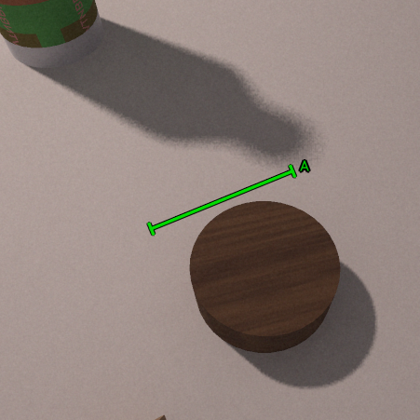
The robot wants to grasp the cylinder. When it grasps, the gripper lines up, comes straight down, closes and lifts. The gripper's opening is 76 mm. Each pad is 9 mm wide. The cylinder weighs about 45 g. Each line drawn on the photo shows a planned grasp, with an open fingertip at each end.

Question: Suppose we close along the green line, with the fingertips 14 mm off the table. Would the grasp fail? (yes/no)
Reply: yes
